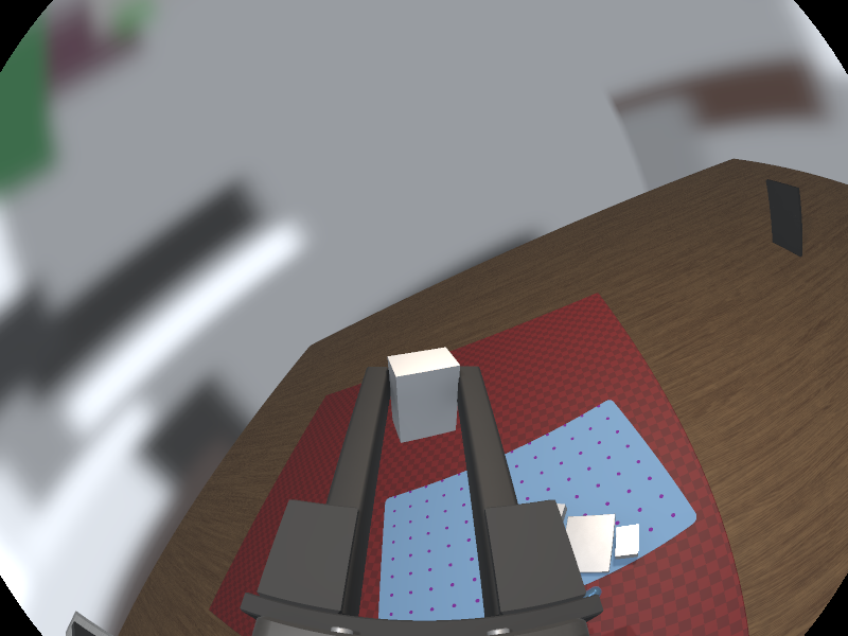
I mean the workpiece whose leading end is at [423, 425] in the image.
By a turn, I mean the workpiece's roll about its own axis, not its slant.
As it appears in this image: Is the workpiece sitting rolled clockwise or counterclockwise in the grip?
counterclockwise
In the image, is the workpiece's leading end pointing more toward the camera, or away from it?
away
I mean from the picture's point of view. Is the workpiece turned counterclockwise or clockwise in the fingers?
counterclockwise
